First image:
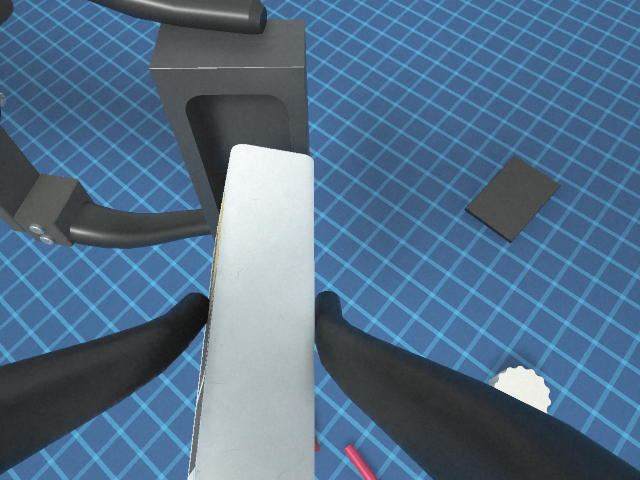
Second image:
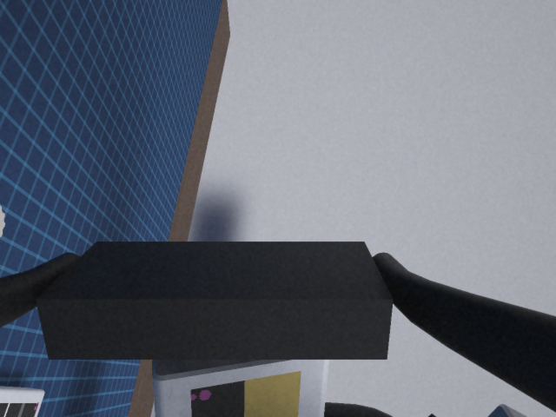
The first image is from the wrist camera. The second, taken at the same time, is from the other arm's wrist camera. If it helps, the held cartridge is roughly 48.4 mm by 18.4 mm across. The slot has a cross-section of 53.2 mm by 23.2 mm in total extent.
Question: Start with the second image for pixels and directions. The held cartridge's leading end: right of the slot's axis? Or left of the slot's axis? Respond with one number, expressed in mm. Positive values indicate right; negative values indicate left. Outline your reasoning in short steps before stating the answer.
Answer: Leading end at [241, 342], slot at [247, 319]
Gap along the axis ≈ 9.4 mm
Pushed straight in, it lands at [240, 314]
Its miss has a component of 6.6 px left
Scale that way ≈ 3.69 px/mm
Offset = 6.6 / 3.69 = 1.8 mm
So: -1.8

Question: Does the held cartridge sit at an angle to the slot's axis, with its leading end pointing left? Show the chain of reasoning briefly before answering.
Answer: Leading end at [241, 342]
20 mm back along its center line: [240, 399]
If it were straight, that would be at [243, 399]
The difference has a component of 2.5 px left
At about 3.37 px/mm, that's 2.5 / 3.37 = 0.7 mm
Its tail end leans asin(0.7 / 20) = 2° that way, so its leading end points right
So: no

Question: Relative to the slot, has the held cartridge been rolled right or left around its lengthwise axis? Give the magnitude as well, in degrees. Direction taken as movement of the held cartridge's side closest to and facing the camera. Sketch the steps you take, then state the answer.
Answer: Across its leading end, its midline runs from [155, 355] to [318, 331]
Matched to the slot, that would run from [158, 340] to [323, 345]
So it's rolled about 16° right
So: right, 16°

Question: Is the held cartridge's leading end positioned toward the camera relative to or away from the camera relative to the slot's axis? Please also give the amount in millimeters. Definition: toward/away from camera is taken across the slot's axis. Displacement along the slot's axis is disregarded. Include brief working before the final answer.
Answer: The second image: leading end at [241, 342], slot at [247, 319]
The first image: leading end at [257, 206], slot at [249, 173]
Let g be the gap along the axis, d the offset away from the second image's camera, and s the offset to the right in the second image
s ≈ -1.8 mm
In the second image it looks 6.3 mm out along the axis: 0.83 g - 0.56 d - 0.01 s = 6.3
In the first image it looks 2.8 mm across the axis (right is positive): 1.0 d - 0.09 s = 2.8
Solving: g = 9.3 mm, d = 2.6 mm
So: away, 2.6 mm

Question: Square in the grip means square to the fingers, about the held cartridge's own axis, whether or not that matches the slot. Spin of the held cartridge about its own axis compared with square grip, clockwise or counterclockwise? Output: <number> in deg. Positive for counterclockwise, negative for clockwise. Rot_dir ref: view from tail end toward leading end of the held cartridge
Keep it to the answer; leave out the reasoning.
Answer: -16

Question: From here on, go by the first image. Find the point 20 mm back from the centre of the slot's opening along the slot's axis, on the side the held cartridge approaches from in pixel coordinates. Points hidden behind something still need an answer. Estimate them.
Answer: [244, 237]

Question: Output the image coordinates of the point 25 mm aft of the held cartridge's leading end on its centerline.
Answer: [251, 296]

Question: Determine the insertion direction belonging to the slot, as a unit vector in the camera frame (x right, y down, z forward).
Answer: [-0.01, -0.85, 0.52]

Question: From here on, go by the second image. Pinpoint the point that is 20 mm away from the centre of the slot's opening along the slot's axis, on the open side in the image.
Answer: [248, 379]

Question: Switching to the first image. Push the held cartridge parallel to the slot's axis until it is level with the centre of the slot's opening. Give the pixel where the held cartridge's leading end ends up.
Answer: [260, 177]
